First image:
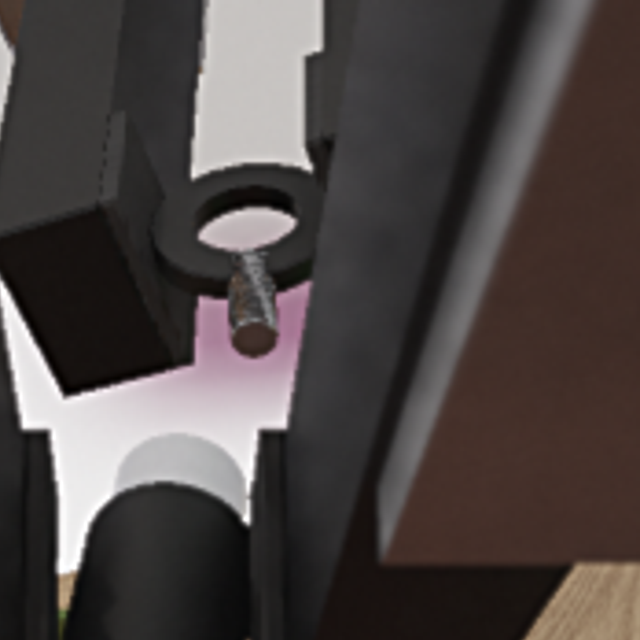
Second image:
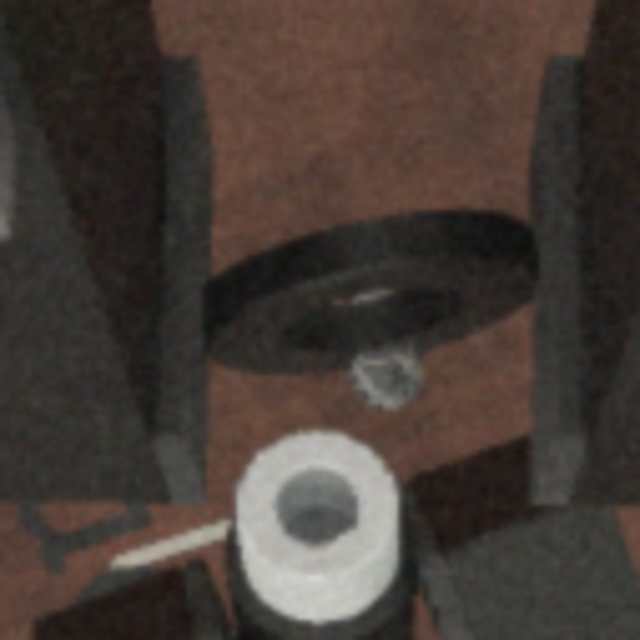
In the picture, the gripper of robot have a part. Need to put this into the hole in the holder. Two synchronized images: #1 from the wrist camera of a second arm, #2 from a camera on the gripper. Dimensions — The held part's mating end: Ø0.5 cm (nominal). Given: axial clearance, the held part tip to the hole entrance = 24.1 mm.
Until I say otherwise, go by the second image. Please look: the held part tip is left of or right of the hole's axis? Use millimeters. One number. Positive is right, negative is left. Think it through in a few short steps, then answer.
Tip at [388, 373], hole at [316, 503]
Gap along the axis ≈ 24.1 mm
Pushed straight in, it lands at [389, 505]
Its miss has a component of 73.0 px right
Scale that way ≈ 13.42 px/mm
Offset = 73.0 / 13.42 = 5.4 mm
Answer: 5.4

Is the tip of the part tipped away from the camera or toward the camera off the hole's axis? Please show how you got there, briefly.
If it were straight, the part would be seen about 24° from end-on
It's seen about 14° from end-on
Its back end leans 24 - 14 = 10° toward the camera, so its tip points away from the camera
Answer: away

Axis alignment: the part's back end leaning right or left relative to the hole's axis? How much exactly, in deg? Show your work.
Tip at [388, 373]
20 mm back along its center line: [369, 292]
If it were straight, that would be at [386, 237]
The difference has a component of 20.2 px left
At about 16.84 px/mm, that's 20.2 / 16.84 = 1.2 mm
Its back end leans asin(1.2 / 20) = 3° that way, so its tip points right
Answer: 3° left

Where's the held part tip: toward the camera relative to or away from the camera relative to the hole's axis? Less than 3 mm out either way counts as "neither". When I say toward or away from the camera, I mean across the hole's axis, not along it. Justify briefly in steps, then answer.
The second image: tip at [388, 373], hole at [316, 503]
The first image: tip at [254, 340], hole at [181, 488]
Let g be the gap along the axis, d the offset away from the second image's camera, and s the offset to the right in the second image
s ≈ 5.4 mm
In the second image it looks 8.2 mm out along the axis: 0.37 g + 0.93 d - 0.03 s = 8.2
In the first image it looks 15.6 mm out along the axis: 0.56 g - 0.75 d + 0.35 s = 15.6
Solving: g = 23.8 mm, d = -0.5 mm
Answer: neither
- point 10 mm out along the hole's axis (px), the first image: [191, 429]
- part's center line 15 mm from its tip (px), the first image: [248, 251]
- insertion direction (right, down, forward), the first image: [-0.10, 0.61, -0.79]
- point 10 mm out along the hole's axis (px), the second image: [312, 452]
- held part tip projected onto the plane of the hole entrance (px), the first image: [237, 472]
